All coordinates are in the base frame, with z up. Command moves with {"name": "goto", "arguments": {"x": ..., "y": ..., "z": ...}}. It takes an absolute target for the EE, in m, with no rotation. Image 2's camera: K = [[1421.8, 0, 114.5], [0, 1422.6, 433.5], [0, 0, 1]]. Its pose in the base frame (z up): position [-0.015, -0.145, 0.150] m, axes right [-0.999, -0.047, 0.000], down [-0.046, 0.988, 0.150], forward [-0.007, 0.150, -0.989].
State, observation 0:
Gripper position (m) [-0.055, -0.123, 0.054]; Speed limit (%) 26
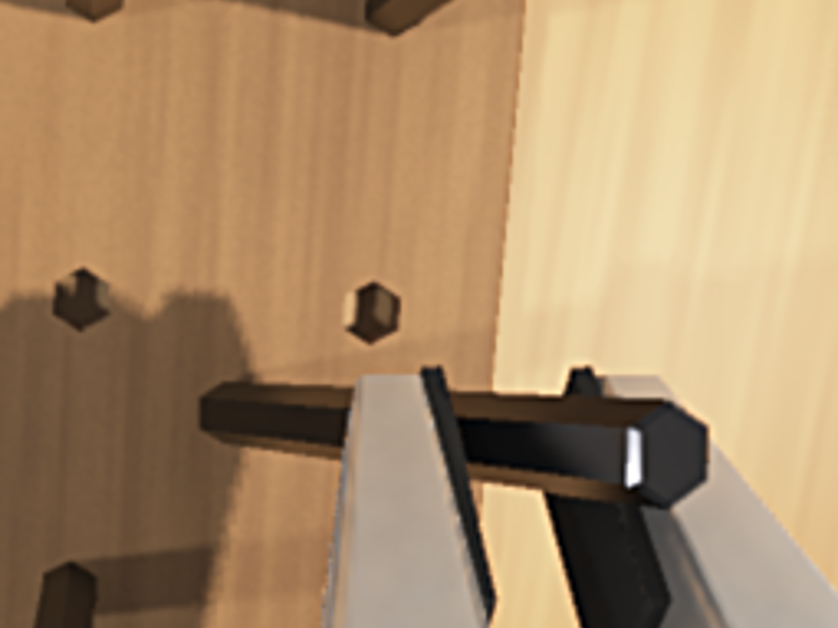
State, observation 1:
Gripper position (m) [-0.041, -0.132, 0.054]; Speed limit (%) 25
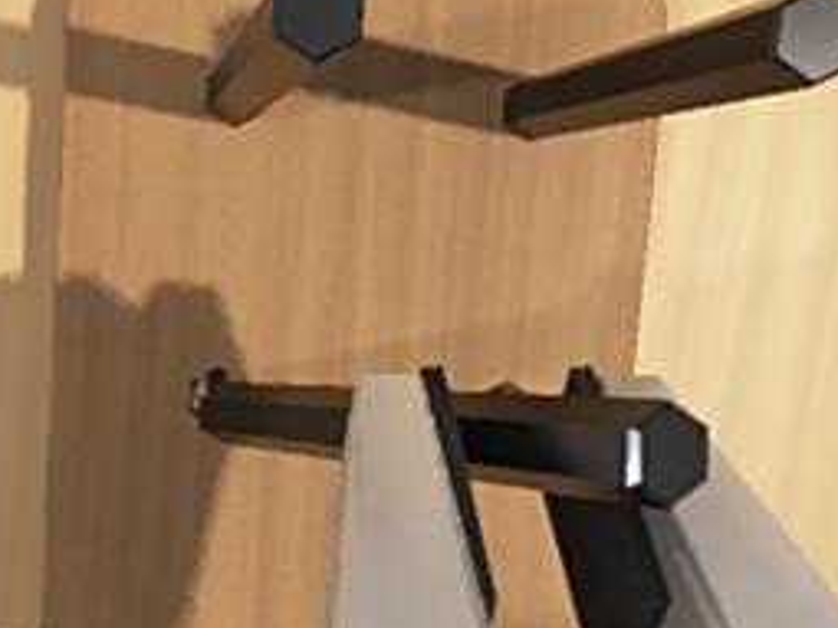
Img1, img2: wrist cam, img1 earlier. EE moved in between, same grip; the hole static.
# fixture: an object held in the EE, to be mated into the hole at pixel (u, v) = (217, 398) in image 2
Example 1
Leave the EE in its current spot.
{"name": "goto", "arguments": {"x": -0.041, "y": -0.132, "z": 0.054}}

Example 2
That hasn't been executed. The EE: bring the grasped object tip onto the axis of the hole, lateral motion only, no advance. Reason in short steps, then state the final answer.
Now at [-0.041, -0.132, 0.054]
Move by [0.000, -0.001, 0.000]
x: -0.041 + 0.000 = -0.041
y: -0.132 - 0.001 = -0.133
z: 0.054 + 0.000 = 0.054
=> {"name": "goto", "arguments": {"x": -0.041, "y": -0.133, "z": 0.054}}

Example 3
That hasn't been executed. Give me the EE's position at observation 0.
[-0.055, -0.123, 0.054]

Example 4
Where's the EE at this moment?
[-0.041, -0.132, 0.054]
